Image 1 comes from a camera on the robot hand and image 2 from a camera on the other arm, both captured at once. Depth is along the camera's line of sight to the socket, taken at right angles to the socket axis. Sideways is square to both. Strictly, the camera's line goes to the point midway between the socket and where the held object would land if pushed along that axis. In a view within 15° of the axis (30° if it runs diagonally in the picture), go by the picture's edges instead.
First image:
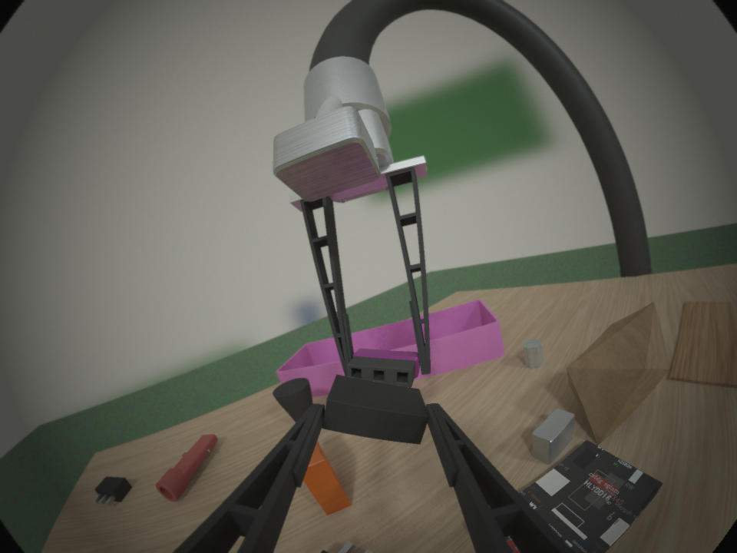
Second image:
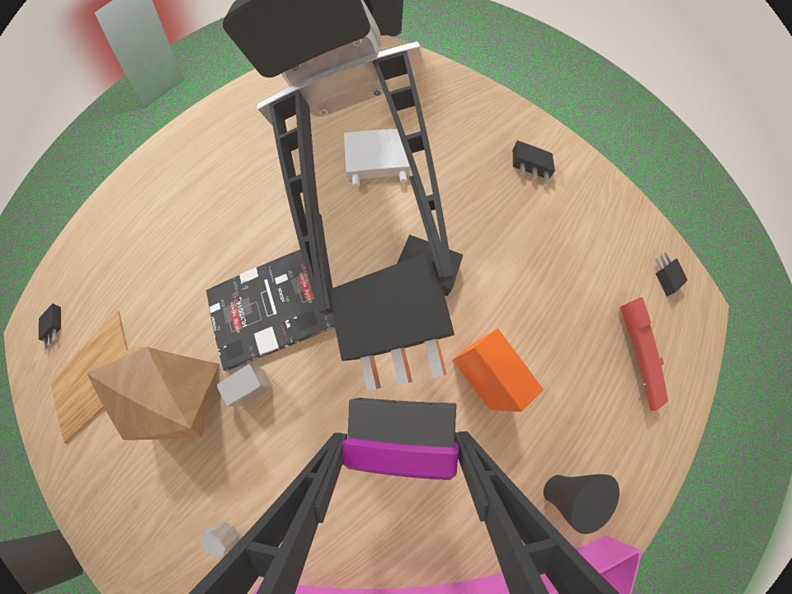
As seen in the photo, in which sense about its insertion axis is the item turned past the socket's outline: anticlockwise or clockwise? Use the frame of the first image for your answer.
clockwise

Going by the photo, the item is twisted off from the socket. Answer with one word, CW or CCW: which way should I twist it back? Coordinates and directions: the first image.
CCW
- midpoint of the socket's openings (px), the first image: (378, 376)
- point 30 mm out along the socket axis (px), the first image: (360, 405)
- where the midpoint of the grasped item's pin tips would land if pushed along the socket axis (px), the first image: (378, 379)

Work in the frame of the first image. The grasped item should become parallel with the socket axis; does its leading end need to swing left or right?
right

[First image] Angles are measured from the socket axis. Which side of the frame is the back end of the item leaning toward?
Right

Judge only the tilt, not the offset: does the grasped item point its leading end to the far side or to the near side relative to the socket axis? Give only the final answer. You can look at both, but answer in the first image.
far side
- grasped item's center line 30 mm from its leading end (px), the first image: (375, 414)
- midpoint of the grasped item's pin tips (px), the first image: (375, 385)
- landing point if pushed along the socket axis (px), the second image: (404, 401)
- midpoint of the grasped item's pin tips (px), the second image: (405, 383)
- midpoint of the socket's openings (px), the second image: (403, 402)
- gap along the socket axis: 6.2 mm
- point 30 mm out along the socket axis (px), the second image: (407, 311)

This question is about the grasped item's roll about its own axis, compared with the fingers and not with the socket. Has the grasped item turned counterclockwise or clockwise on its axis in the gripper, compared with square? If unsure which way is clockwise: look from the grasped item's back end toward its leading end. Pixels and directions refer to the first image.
clockwise
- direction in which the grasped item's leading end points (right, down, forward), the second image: [0.22, 0.95, -0.23]

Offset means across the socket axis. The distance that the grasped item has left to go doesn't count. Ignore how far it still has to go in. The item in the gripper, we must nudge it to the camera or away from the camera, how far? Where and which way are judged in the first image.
To the camera, 1.8 mm.

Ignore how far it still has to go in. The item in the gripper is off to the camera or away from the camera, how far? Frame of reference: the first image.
Away from the camera, 1.8 mm.

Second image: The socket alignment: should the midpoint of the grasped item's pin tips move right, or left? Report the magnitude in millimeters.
left, 0.4 mm
